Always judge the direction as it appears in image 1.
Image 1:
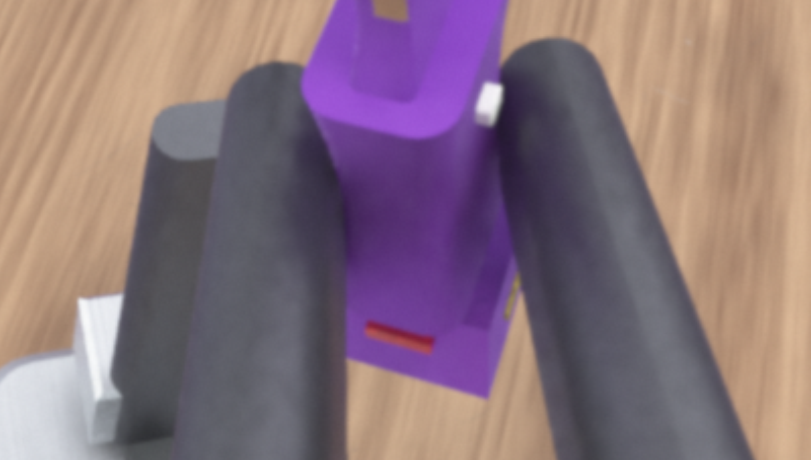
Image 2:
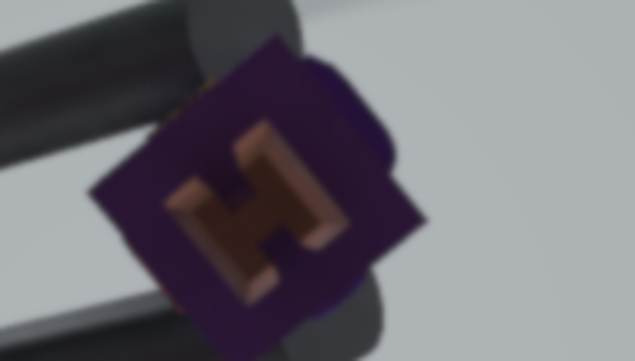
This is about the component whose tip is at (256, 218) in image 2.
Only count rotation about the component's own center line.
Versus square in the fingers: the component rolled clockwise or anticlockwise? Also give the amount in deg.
22.1 degrees clockwise

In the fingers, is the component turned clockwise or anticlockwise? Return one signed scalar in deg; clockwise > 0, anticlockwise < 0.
22.1
